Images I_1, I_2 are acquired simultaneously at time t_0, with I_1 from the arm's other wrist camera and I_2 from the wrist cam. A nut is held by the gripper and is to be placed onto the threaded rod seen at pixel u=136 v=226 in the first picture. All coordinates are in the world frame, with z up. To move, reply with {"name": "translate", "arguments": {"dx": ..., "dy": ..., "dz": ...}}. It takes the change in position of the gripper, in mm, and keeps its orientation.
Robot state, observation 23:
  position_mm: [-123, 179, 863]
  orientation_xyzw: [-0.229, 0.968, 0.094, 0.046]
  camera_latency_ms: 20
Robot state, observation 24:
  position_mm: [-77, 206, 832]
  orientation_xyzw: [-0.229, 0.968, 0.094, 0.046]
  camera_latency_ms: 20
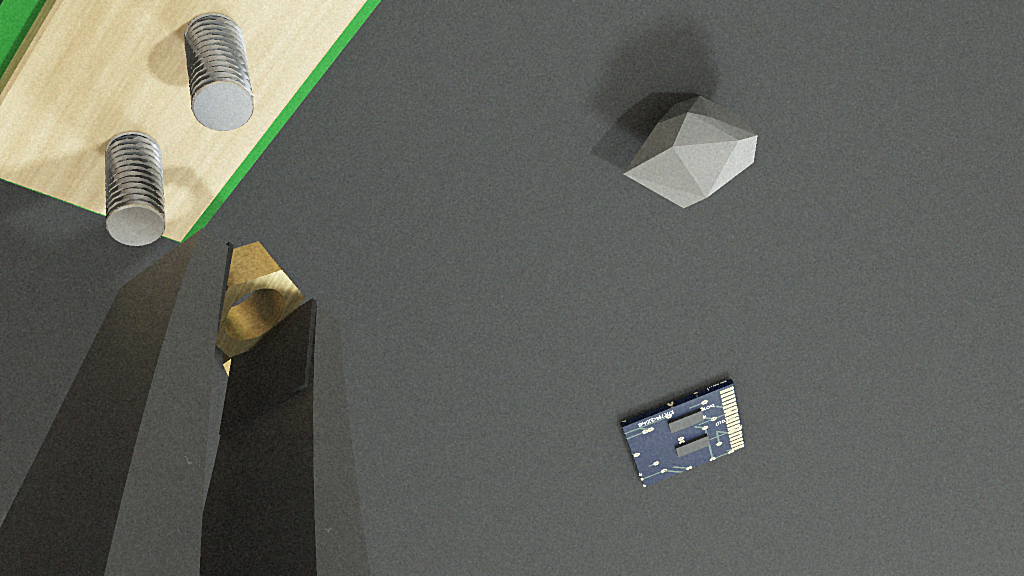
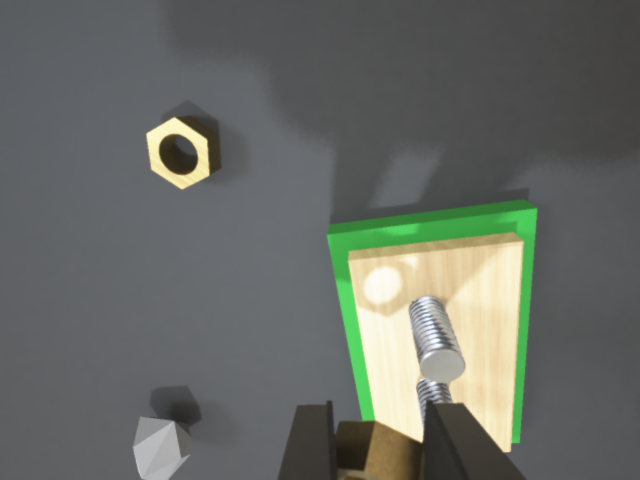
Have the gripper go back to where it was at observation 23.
{"name": "translate", "arguments": {"dx": -46, "dy": -27, "dz": 31}}
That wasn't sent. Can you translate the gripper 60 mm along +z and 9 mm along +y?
{"name": "translate", "arguments": {"dx": 0, "dy": 9, "dz": 60}}
